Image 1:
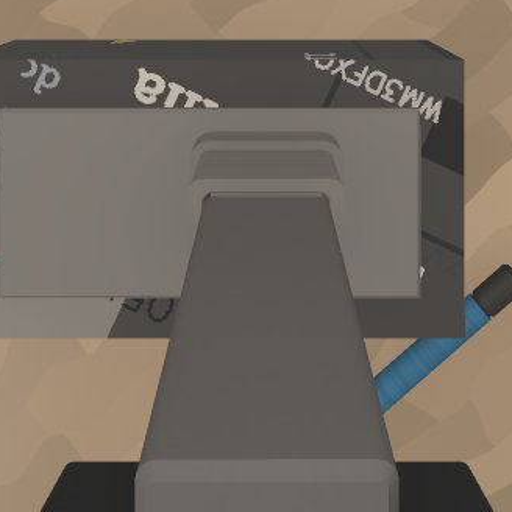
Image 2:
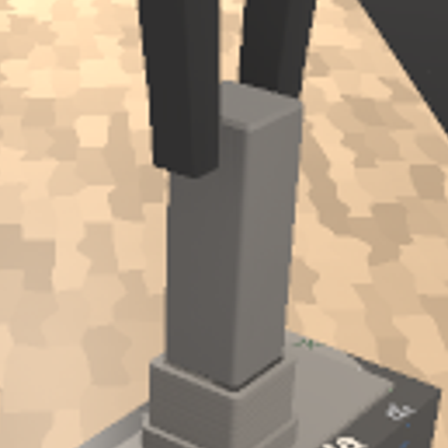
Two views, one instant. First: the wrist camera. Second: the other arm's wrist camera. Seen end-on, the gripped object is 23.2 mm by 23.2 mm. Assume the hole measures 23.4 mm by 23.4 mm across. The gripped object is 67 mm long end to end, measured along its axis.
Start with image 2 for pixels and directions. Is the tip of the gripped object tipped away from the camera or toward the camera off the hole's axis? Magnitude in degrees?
0 degrees
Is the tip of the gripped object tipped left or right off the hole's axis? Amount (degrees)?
0 degrees
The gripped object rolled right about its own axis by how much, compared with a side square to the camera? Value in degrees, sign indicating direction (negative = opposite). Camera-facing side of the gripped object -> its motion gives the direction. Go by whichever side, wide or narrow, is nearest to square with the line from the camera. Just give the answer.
-34
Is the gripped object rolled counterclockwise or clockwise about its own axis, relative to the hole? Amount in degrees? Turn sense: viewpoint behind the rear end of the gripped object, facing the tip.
0 degrees
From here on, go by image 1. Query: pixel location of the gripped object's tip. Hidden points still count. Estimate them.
[266, 257]
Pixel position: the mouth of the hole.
[266, 256]
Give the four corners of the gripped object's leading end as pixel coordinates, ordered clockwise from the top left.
[209, 200], [323, 200], [323, 314], [209, 314]
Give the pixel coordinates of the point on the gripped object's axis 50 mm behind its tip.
[266, 458]
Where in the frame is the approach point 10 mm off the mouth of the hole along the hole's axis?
[266, 282]
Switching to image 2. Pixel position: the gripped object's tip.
[224, 358]
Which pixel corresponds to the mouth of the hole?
[224, 359]
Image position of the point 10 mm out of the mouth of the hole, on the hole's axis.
[226, 325]
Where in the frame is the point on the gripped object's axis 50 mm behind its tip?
[234, 172]
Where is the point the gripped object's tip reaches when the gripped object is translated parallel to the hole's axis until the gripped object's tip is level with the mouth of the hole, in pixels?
[223, 359]
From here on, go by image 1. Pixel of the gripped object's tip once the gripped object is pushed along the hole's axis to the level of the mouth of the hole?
[266, 257]
